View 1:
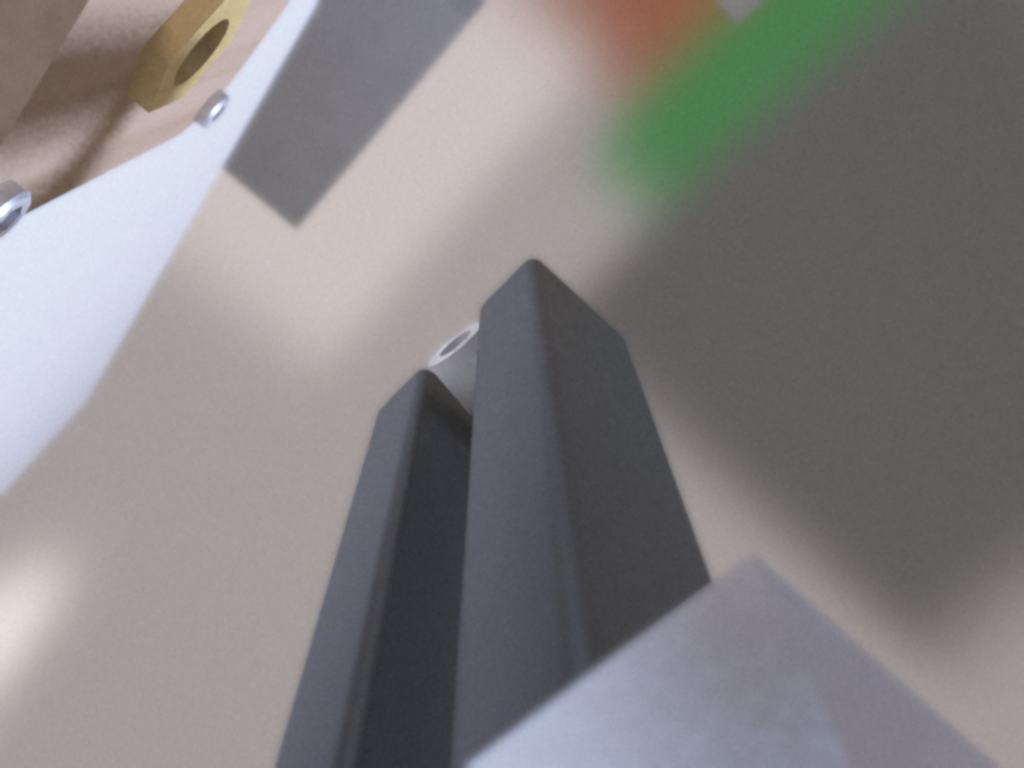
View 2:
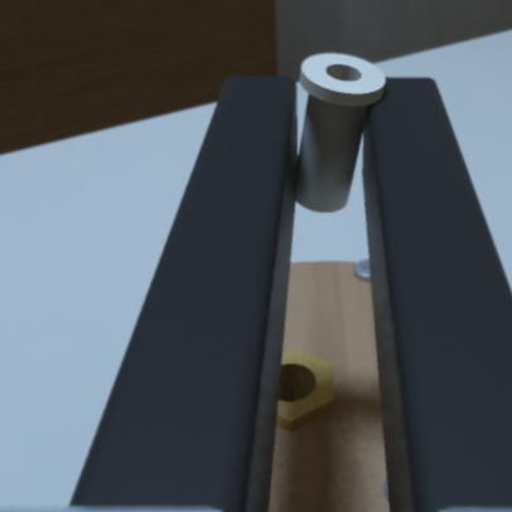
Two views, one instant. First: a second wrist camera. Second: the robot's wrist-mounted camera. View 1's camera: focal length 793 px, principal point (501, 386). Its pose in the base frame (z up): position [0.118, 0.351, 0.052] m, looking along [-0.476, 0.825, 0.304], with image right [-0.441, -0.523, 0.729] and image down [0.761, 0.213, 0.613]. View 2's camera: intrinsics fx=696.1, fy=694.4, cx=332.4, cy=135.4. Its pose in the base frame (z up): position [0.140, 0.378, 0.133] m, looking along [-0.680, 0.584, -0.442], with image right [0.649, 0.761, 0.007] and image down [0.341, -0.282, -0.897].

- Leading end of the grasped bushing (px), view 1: (454, 343)
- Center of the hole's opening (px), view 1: (201, 52)
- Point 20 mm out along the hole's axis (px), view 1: (338, 172)
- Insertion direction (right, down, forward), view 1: [-0.73, -0.61, -0.30]
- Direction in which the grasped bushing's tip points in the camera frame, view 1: [-0.61, -0.75, -0.26]
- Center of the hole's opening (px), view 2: (290, 382)
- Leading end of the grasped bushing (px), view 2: (320, 195)
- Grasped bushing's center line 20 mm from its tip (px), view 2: (341, 85)
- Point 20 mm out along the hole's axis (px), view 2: (288, 300)
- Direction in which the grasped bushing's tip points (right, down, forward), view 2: [-0.16, 0.84, 0.52]
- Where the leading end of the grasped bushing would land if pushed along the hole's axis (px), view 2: (320, 398)
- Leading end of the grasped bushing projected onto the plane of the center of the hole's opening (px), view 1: (160, 95)

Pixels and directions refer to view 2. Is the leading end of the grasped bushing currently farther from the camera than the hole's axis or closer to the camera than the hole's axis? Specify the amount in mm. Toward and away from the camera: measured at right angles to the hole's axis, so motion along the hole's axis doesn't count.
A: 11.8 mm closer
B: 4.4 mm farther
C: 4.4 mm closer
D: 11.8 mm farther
C

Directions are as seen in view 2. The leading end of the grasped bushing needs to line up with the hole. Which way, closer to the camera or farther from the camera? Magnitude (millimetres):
Farther, 4.4 mm

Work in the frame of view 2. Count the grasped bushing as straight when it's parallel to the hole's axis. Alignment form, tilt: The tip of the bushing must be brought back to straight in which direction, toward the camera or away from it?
The tip must be brought back 6° toward the camera.

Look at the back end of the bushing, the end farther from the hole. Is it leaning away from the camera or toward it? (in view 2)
Toward it

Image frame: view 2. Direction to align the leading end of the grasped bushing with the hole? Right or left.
Left

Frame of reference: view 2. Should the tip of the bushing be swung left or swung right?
It should be swung right.

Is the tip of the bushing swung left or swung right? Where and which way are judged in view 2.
It's swung left.

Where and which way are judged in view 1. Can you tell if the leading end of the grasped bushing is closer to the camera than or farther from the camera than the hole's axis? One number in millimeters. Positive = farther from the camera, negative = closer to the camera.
-2.2

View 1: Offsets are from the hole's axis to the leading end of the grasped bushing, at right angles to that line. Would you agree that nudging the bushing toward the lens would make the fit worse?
Yes
